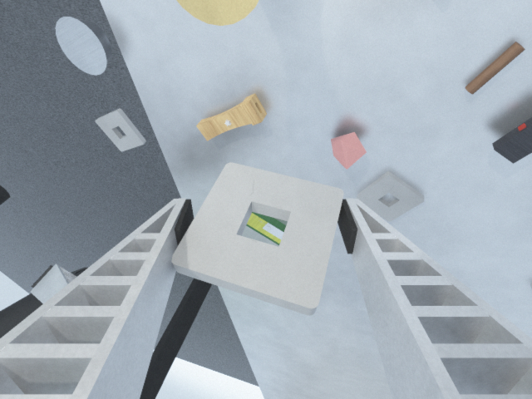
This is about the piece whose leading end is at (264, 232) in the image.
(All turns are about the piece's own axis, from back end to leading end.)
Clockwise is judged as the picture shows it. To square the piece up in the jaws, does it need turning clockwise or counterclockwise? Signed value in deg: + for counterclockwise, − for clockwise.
18
